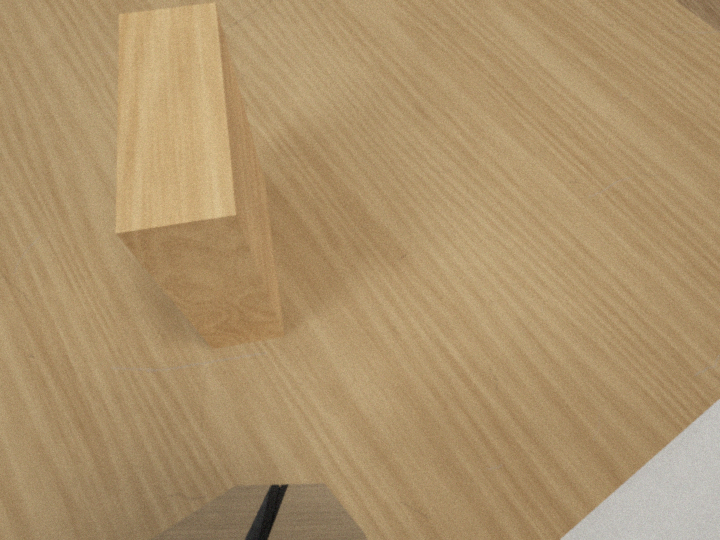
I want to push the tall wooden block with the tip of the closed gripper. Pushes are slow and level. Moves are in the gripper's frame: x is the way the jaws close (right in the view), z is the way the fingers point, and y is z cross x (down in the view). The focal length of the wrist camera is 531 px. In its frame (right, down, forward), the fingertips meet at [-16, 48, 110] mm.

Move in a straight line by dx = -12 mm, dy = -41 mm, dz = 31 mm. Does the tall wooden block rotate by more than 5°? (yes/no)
no
